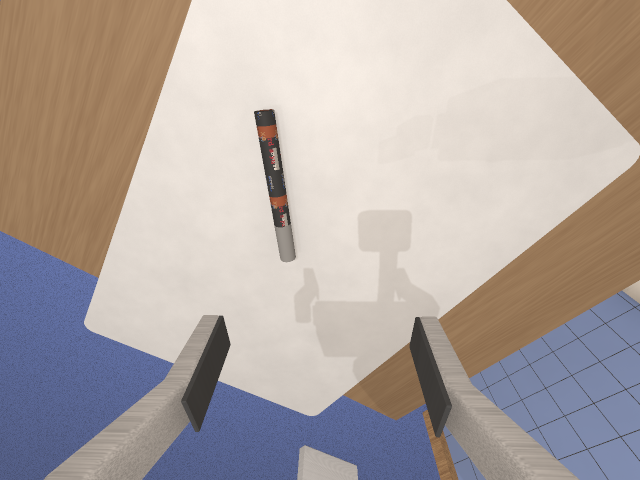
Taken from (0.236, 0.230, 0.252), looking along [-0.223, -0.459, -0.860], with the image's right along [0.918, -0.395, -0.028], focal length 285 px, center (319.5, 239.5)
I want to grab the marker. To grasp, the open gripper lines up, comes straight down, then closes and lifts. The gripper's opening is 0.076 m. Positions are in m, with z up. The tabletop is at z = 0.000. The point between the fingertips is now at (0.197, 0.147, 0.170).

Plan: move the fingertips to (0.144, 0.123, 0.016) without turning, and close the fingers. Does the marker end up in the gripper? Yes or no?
No

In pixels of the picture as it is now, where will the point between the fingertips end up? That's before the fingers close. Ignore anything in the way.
(283, 235)

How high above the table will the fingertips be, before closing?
0.016 m

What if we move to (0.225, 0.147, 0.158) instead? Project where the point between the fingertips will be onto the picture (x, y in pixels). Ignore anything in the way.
(378, 292)

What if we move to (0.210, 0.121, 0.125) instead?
(358, 293)
